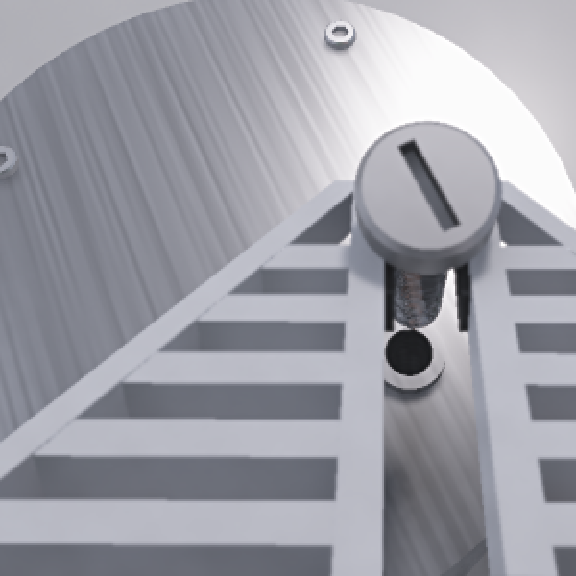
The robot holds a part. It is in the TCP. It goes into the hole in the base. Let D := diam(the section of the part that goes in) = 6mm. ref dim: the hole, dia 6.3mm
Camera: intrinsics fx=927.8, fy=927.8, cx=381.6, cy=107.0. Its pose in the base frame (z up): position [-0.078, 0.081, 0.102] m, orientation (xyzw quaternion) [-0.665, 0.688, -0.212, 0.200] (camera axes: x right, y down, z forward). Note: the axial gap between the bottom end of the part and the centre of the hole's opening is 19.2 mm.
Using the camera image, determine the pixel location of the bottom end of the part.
[414, 303]

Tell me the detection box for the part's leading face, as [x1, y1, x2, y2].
[388, 278, 440, 329]

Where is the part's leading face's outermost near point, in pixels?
[412, 329]

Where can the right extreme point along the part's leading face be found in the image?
[440, 306]

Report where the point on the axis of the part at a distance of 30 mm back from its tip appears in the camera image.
[425, 214]

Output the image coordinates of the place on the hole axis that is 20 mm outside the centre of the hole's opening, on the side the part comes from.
[414, 291]

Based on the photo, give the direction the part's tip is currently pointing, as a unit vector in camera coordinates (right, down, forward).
[0.00, 0.44, 0.90]

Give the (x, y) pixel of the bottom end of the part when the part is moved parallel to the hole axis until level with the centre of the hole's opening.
[409, 360]

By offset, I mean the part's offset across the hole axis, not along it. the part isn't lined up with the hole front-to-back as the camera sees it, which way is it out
forward, toward the camera

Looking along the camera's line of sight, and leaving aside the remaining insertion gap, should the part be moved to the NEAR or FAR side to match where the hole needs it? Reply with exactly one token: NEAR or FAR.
FAR

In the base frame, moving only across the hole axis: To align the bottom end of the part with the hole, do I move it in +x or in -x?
+x

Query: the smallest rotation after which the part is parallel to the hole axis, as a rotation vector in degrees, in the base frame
[1, 8, 0]

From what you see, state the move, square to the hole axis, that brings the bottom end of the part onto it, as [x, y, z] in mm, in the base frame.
[1.1, 0.0, 0.0]

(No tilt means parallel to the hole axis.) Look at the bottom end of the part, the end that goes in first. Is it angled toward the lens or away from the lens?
away

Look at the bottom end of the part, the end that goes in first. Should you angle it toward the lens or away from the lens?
toward

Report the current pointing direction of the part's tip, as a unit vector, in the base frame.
[0.14, -0.01, -0.99]
